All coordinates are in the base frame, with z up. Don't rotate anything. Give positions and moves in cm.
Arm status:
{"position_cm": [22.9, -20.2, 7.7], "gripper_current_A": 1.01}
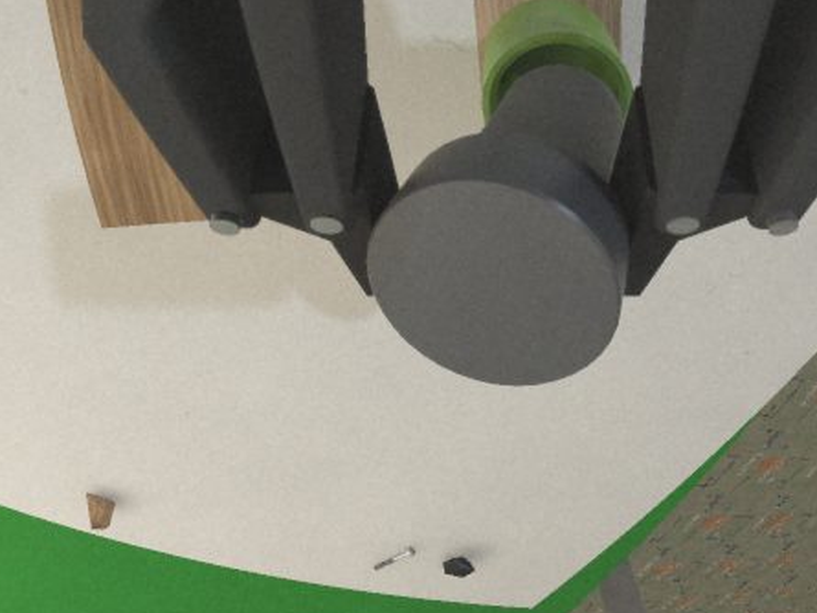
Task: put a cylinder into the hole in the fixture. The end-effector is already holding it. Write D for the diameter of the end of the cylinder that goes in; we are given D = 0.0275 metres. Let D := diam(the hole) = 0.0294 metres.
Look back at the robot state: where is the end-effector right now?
[22.9, -20.2, 7.7]

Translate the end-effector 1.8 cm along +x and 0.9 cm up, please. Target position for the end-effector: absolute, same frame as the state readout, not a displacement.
[24.7, -20.2, 8.6]
